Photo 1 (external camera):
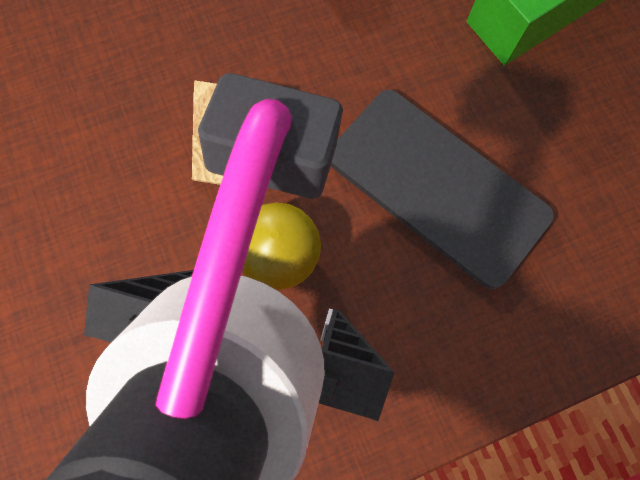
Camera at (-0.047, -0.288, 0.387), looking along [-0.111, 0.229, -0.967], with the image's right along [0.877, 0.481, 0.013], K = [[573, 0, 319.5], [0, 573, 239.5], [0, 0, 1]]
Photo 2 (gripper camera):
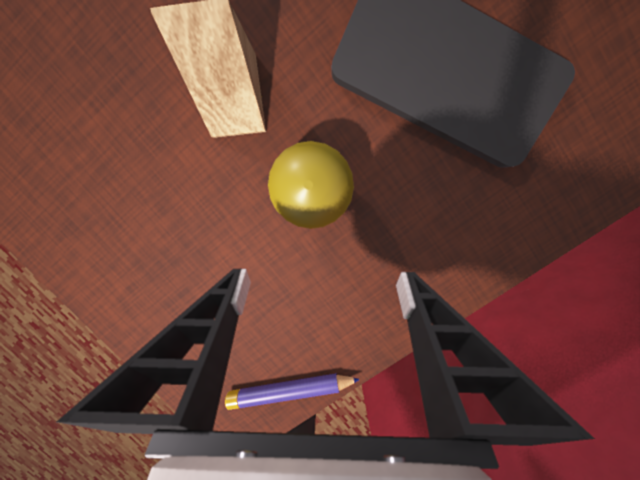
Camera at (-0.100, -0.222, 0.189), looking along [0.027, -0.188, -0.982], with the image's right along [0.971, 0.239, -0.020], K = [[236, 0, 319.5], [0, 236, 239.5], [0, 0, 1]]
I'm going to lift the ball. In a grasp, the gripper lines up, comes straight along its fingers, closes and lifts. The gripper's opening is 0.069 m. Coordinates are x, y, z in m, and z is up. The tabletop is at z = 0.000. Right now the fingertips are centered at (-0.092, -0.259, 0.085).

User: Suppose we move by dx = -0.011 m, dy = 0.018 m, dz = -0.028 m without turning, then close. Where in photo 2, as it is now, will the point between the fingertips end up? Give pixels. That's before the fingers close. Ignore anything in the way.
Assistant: (312, 225)

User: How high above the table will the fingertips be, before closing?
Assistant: 0.057 m

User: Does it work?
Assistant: No

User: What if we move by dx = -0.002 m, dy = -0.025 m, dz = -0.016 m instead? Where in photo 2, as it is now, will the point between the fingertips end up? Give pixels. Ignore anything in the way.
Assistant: (309, 307)

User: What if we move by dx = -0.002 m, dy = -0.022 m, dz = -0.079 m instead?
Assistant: (314, 267)

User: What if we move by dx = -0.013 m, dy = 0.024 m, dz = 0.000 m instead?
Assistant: (307, 220)

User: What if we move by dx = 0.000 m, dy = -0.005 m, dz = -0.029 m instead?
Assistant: (321, 268)

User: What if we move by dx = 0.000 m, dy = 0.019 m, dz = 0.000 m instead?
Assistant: (333, 238)

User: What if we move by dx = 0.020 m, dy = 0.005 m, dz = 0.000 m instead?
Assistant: (367, 277)
